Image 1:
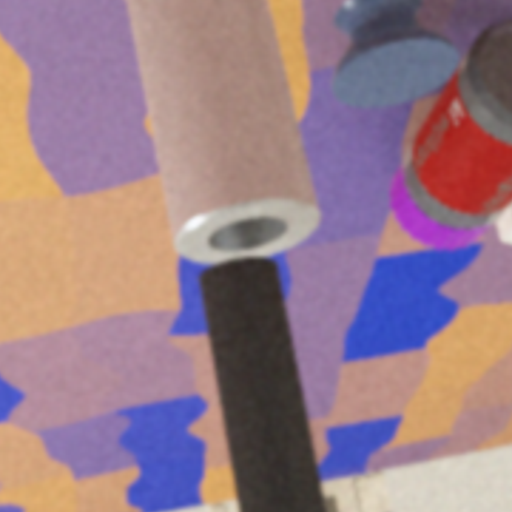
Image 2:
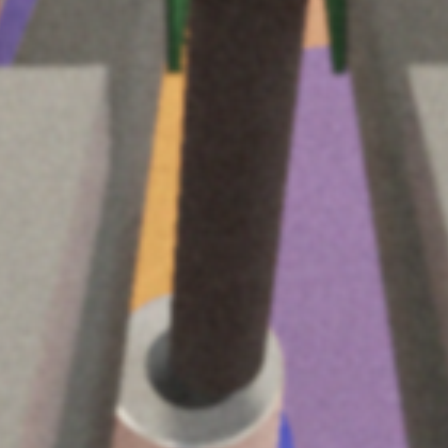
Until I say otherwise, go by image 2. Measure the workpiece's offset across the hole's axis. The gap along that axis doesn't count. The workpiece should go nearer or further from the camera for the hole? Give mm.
Further, 2.1 mm.
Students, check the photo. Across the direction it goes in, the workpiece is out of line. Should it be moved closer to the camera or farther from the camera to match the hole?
Farther
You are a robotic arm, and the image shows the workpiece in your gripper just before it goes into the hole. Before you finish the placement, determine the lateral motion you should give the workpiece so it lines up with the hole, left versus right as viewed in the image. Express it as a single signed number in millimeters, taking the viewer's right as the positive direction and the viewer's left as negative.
-2.4 mm
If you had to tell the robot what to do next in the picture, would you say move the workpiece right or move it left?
I'd say move it left.
